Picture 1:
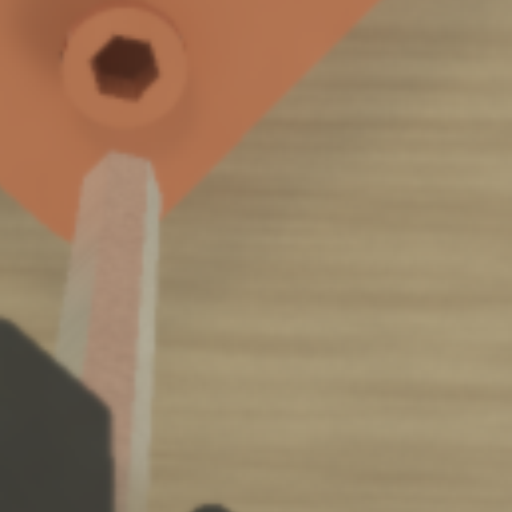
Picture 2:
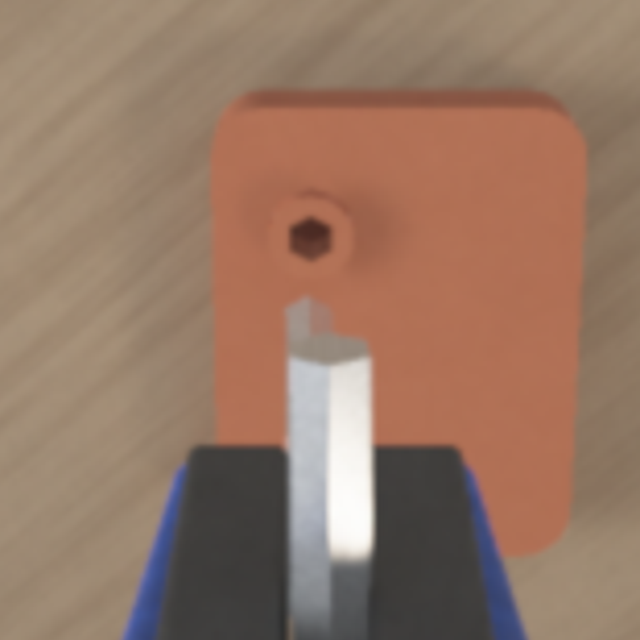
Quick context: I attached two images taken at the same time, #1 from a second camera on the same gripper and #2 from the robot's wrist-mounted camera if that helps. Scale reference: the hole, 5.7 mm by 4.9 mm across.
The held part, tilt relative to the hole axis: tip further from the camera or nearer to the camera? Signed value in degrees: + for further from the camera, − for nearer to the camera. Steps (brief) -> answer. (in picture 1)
If it were straight, the held part would be seen about 20° from end-on
It's seen about 20° from end-on
Its tail end leans 20 - 20 = 0°
=> 0
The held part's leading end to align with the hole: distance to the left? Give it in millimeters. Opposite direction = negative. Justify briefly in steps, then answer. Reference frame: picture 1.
Tip at (122, 185), hole at (124, 68)
Gap along the axis ≈ 24.5 mm
Pushed straight in, it lands at (116, 77)
Its miss has a component of 9.3 px to the left
Scale that way ≈ 13.07 px/mm
Offset = 9.3 / 13.07 = 0.7 mm
=> -0.7
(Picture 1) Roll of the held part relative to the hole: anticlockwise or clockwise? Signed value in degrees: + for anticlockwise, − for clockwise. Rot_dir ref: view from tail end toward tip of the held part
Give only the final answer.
0
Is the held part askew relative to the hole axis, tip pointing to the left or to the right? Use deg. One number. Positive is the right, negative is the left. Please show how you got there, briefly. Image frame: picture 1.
Tip at (122, 185)
20 mm back along its center line: (108, 317)
If it were straight, that would be at (129, 312)
The difference has a component of 21.0 px to the left
At about 18.93 px/mm, that's 21.0 / 18.93 = 1.1 mm
Its tail end leans asin(1.1 / 20) = 3° that way, so its tip points to the right
=> 3
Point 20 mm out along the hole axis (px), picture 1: (131, 151)
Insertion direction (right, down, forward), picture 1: [-0.01, -0.17, 0.98]
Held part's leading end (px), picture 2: (308, 319)
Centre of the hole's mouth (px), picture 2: (310, 239)
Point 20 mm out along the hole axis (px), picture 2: (309, 310)
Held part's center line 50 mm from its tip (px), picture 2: (323, 595)
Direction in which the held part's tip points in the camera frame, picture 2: [-0.03, -0.22, 0.97]
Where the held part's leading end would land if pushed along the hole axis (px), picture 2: (310, 230)
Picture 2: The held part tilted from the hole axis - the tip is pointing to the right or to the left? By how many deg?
Left, 2°
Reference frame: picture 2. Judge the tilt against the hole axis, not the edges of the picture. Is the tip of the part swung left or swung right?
It's swung left.
